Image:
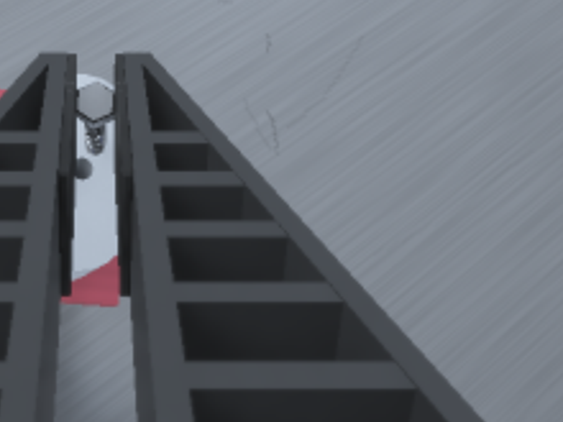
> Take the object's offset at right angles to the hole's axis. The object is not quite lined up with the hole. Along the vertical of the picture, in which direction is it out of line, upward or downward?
Upward

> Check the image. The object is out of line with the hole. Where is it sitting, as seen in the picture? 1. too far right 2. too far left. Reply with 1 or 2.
1

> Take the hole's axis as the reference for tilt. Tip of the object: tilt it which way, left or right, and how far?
11° to the left
